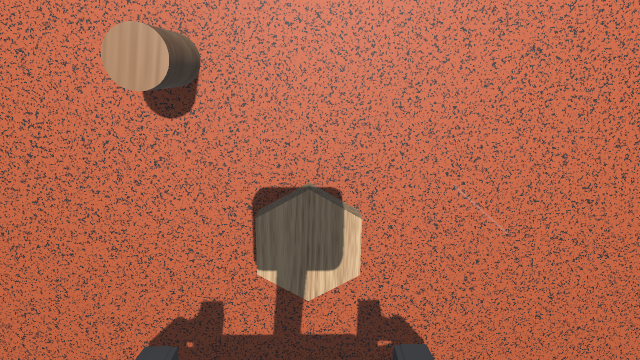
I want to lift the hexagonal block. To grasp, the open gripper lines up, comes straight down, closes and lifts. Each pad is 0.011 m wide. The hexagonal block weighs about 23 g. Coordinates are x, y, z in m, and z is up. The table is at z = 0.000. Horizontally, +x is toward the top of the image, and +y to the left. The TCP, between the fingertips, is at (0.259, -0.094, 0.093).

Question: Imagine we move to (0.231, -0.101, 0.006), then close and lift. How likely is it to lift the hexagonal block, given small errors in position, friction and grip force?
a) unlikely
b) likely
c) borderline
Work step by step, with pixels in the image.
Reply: Open fingertips: (244, 296) and (374, 296)
Their height above the table: 0.006 m
Way in: clear.
The fingers overlap it by 0.007 m from their tips.
They only catch its edge, so the first finger pushes it aside.
Answer: a

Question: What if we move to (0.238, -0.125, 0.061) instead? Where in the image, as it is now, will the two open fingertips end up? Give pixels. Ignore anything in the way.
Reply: (276, 350) and (446, 348)

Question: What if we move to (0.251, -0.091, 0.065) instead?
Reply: (195, 330) and (372, 328)

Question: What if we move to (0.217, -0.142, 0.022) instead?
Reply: (313, 333) and (450, 332)
